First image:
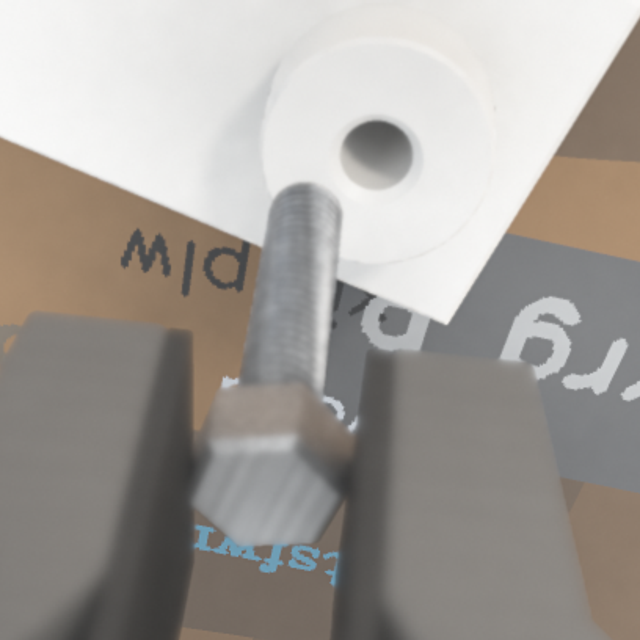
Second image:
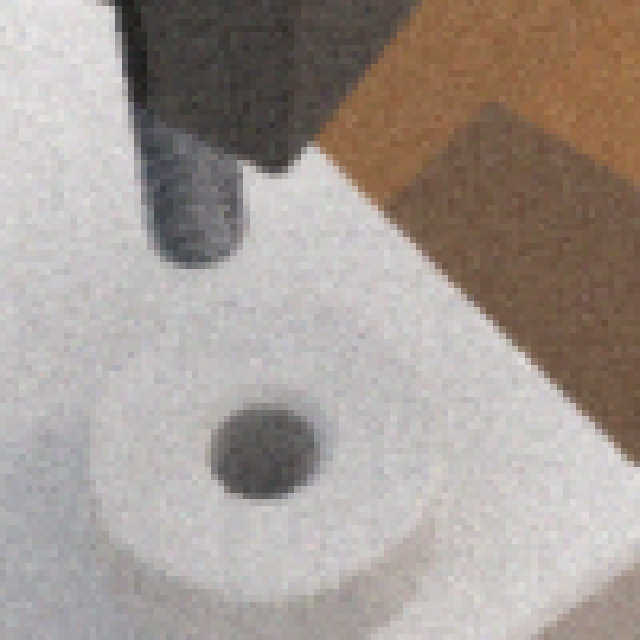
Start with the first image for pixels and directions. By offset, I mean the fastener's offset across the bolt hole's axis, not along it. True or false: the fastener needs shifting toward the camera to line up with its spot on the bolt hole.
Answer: False
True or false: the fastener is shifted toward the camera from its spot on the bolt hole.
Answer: True
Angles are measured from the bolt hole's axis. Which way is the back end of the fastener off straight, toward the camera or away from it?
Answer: Away from the camera, by 2.2°.
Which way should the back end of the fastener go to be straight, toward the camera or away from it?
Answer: Toward the camera, by 2.2°.
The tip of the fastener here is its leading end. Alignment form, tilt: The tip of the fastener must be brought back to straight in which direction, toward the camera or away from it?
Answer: The tip must be brought back 2.2° away from the camera.
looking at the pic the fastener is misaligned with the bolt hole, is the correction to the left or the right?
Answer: to the right
